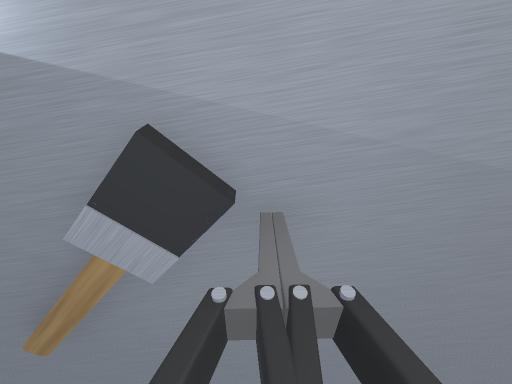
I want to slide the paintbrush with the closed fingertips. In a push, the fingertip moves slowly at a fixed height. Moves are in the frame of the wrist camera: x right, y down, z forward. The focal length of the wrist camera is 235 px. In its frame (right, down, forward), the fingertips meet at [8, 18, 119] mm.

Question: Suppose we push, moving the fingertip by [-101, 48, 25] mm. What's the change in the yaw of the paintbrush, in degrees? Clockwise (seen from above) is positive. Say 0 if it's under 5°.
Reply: 0

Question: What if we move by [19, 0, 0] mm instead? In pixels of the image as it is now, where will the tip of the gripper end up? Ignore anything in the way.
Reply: [309, 227]
